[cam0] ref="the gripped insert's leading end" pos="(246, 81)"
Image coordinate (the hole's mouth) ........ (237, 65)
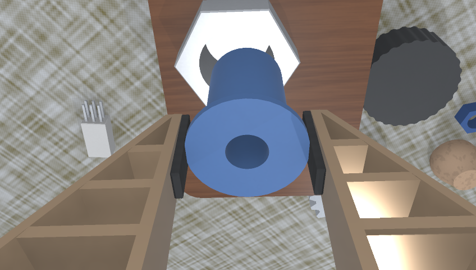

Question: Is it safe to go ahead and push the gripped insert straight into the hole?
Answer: Not yet. Move the gripped insert 2.7 mm left and 2.0 mm towards the camera. Then slide it straight in.
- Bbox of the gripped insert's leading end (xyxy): [210, 47, 281, 110]
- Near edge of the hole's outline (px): (236, 28)
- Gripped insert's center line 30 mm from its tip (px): (247, 145)
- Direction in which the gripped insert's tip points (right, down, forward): [0.01, -0.60, 0.80]
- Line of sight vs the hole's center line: 27°
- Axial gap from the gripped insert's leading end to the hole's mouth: 6.2 mm
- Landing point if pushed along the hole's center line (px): (246, 71)
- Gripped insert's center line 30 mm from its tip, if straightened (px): (248, 145)
